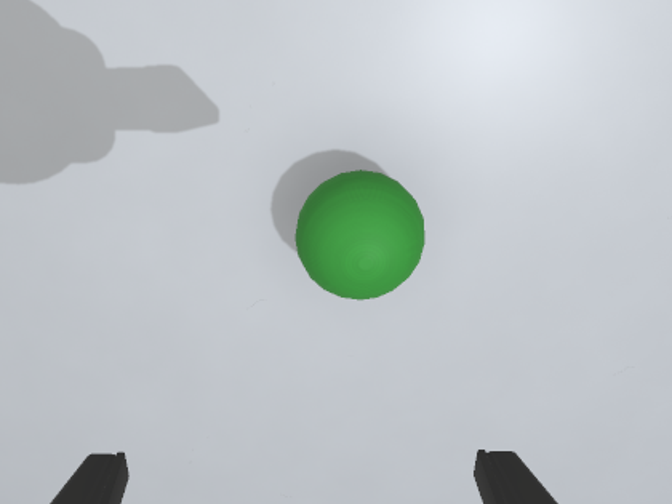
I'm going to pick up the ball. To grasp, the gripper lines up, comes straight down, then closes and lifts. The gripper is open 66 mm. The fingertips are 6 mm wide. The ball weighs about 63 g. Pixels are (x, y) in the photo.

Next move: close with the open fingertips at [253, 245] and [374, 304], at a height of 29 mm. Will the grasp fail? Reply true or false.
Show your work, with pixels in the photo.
Way in: clear.
The fingers overlap it by 16 mm from their tips.
They only catch its edge, so the first finger pushes it aside.
Answer: true
